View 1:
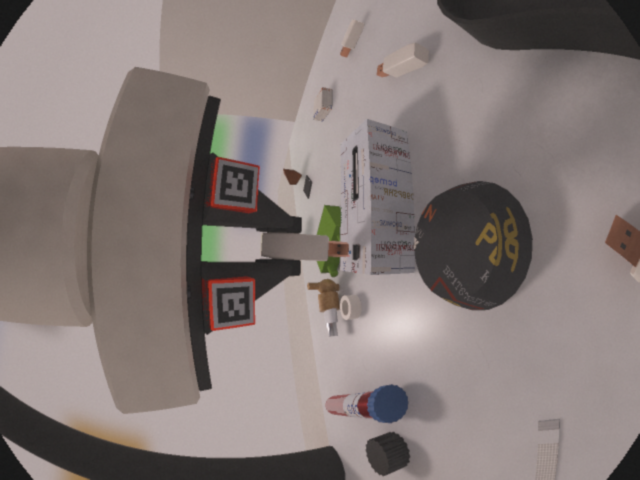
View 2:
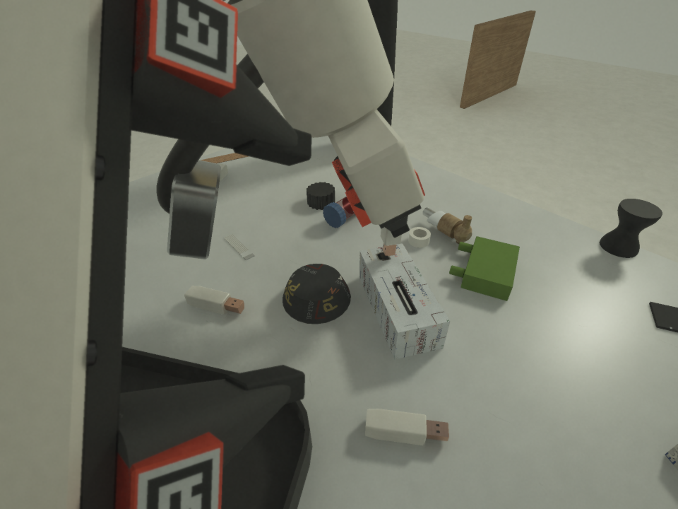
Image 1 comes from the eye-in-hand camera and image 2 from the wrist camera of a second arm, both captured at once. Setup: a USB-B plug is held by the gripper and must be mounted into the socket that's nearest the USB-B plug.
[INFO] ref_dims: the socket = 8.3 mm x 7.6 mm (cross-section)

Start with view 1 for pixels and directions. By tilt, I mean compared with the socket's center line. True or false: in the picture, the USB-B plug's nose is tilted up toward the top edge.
False
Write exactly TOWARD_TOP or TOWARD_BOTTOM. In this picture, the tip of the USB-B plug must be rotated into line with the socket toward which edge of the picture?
TOWARD_TOP
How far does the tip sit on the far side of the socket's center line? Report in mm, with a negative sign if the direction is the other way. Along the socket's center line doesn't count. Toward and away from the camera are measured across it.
+3.8
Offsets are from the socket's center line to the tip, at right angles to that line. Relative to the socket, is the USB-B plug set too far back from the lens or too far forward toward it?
Too far back from the lens, 3.8 mm.
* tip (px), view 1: (346, 249)
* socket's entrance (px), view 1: (356, 252)
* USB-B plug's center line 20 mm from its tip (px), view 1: (309, 247)
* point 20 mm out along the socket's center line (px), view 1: (319, 251)
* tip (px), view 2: (388, 252)
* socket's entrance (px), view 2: (382, 256)
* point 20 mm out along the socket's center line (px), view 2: (384, 234)
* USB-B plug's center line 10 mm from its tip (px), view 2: (390, 242)
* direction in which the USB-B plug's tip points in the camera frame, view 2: [-0.02, 0.75, 0.66]
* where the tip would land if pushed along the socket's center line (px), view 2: (388, 256)
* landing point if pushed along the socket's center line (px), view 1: (352, 249)
